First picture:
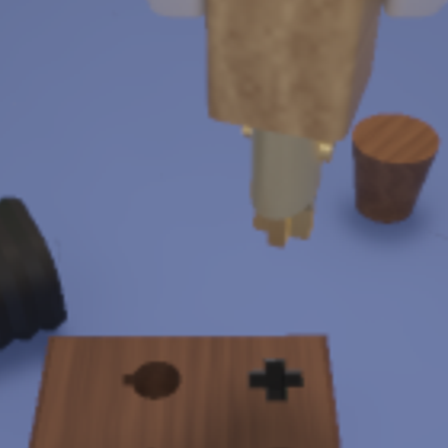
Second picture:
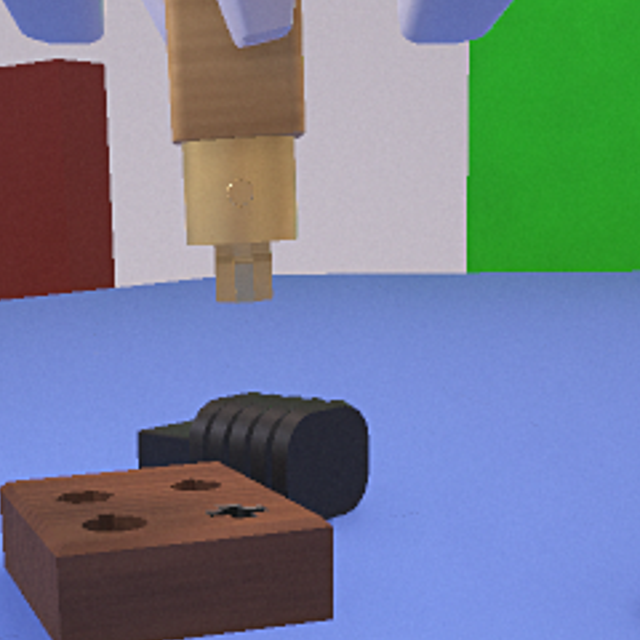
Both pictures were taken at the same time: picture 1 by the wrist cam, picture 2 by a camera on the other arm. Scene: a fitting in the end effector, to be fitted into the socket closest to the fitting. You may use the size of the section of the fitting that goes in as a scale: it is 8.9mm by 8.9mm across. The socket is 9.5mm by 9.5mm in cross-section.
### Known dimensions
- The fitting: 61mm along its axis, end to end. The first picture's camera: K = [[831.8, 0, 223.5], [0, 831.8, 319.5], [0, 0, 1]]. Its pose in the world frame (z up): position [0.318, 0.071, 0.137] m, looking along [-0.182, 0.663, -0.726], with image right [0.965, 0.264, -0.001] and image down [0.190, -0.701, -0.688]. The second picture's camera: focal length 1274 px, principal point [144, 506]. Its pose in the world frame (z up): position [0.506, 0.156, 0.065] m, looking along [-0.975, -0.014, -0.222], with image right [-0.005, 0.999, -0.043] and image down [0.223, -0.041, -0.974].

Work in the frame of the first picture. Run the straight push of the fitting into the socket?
Not yet. Twist the fitting 18.7° counterclockwise, as seen from its tail end. Move the fitting 2.3 mm toward the camera. Then push it straight in.
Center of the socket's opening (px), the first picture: [275, 379]
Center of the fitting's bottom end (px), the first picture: [283, 229]
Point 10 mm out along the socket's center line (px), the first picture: [278, 343]
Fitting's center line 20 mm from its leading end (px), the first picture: [290, 121]
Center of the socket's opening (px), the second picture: [236, 511]
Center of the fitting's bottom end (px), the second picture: [244, 301]
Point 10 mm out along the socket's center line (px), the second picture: [235, 451]
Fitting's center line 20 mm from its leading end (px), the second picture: [239, 171]
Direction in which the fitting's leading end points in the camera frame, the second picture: [0.06, 0.97, 0.22]
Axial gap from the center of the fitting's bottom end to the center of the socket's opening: 34.1 mm
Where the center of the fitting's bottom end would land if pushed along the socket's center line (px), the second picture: [249, 509]
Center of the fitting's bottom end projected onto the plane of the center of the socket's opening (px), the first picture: [273, 369]
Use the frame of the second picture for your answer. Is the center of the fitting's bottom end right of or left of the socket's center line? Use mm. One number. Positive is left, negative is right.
-2.1
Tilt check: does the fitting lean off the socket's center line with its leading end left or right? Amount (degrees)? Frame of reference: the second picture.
1.0° right
